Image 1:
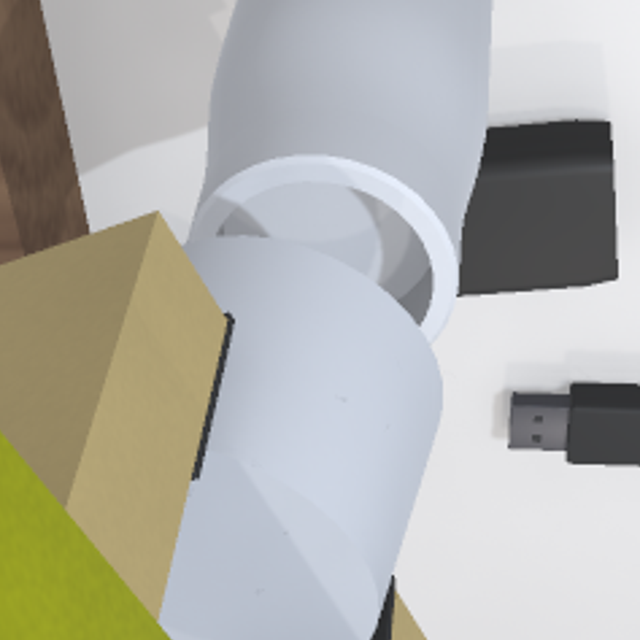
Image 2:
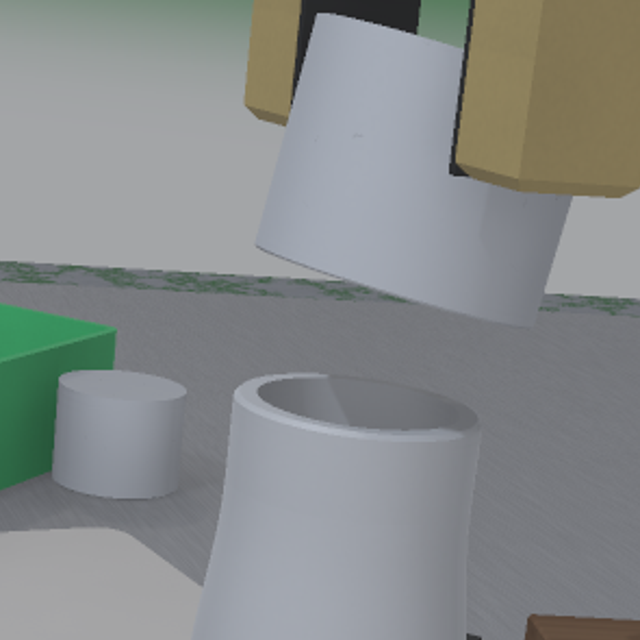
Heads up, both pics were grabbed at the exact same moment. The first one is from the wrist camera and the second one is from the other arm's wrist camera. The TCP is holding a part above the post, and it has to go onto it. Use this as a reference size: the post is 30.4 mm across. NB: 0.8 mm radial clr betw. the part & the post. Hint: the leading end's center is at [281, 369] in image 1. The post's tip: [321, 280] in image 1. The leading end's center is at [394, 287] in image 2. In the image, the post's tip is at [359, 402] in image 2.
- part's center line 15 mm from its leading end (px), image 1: [237, 473]
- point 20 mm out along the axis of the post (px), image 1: [300, 397]
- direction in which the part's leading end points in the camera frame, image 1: [0.23, -0.75, 0.62]
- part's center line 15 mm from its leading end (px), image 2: [429, 164]
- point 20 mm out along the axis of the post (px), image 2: [379, 238]
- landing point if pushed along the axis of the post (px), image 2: [379, 402]
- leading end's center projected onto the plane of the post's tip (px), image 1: [297, 288]

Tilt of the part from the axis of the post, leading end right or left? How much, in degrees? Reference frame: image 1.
9° right

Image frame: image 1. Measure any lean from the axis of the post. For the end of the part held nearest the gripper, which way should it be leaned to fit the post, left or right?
right

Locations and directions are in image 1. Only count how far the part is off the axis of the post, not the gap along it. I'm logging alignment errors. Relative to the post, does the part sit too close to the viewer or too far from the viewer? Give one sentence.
It sits too far from the viewer.

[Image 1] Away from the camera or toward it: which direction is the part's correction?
Toward the camera.

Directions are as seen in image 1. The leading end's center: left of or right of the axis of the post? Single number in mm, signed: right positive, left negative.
-2

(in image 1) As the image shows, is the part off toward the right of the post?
No

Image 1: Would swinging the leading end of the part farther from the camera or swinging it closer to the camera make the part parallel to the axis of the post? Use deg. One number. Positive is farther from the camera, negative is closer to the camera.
6

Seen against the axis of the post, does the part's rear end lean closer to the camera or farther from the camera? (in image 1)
farther
